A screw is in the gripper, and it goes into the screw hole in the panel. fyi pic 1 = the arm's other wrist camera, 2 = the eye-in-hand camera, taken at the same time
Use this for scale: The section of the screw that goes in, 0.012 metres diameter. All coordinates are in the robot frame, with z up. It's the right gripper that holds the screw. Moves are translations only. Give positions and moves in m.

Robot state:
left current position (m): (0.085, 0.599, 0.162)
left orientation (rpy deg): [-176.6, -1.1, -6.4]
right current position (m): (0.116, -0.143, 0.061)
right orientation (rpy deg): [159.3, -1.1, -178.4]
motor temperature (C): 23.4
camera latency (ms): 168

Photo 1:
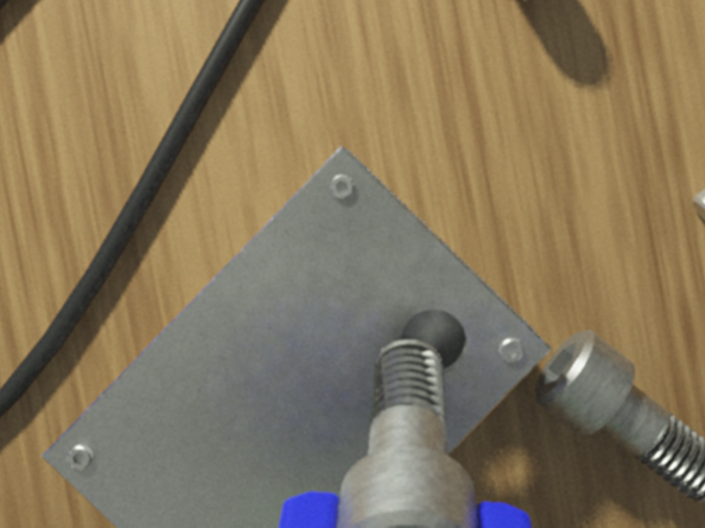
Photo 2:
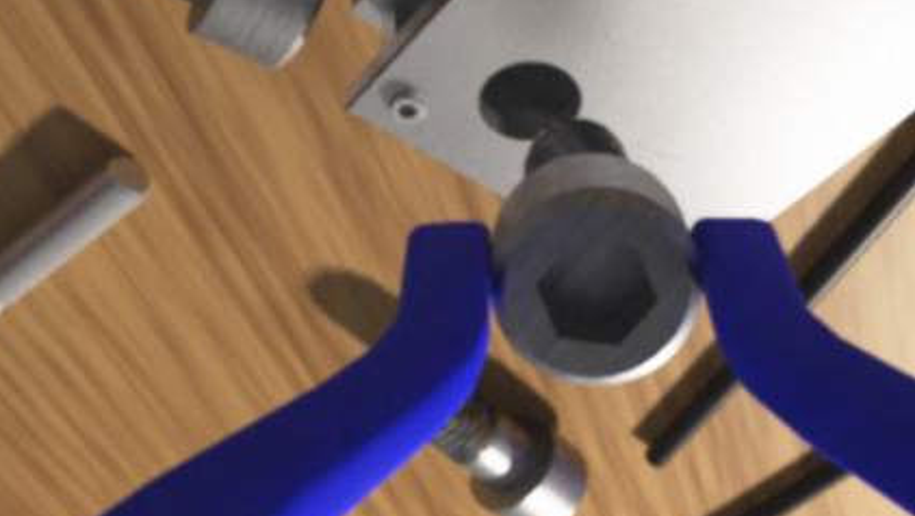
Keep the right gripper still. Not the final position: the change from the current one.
(0.000, 0.000, 0.000)

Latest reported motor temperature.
23.4 C

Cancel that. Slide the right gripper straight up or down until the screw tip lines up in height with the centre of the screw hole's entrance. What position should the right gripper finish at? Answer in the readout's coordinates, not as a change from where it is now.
(0.116, -0.143, 0.048)
